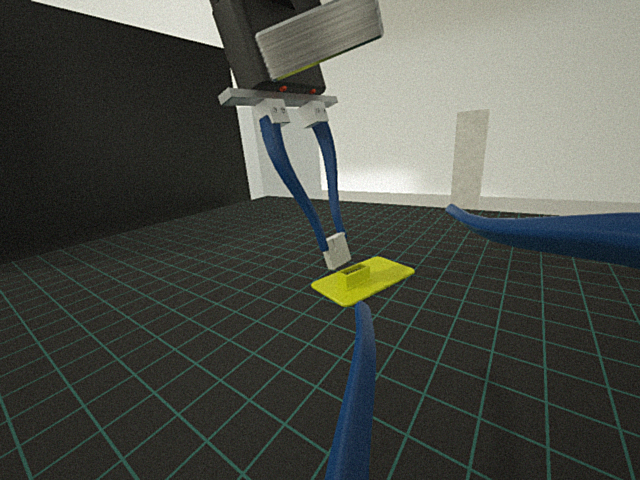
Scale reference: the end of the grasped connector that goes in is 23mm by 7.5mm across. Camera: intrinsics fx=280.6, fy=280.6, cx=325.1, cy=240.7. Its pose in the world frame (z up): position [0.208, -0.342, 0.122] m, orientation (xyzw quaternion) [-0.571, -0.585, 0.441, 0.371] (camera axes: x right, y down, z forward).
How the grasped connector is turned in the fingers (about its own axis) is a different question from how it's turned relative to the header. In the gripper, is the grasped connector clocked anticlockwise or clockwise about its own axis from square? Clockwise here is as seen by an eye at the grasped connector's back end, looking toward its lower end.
clockwise

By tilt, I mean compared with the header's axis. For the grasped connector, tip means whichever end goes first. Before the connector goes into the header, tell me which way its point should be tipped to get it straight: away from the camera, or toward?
Away

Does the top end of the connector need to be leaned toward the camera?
Yes

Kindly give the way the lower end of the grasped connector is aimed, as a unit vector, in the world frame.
[0.11, 0.24, -0.96]

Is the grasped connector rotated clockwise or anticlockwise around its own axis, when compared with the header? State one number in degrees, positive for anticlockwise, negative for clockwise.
+6

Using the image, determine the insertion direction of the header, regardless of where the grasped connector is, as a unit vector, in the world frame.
[0.00, 0.00, -1.00]

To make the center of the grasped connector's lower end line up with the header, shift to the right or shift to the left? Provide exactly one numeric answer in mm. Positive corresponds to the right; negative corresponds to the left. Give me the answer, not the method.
+11.5

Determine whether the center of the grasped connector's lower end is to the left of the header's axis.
yes

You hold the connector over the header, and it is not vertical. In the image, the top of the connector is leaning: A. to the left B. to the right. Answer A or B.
A

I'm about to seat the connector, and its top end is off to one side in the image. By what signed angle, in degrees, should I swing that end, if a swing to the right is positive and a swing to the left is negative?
14°

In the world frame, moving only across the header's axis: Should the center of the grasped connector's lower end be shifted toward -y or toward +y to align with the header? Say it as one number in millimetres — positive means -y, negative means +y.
-11.5
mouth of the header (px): (353, 269)
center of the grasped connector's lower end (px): (340, 264)
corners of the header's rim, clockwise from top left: (340, 272), (360, 263), (366, 266), (346, 275)
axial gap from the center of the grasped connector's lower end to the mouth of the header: 4.1 mm
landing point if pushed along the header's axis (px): (340, 268)
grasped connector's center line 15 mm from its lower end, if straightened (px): (339, 248)
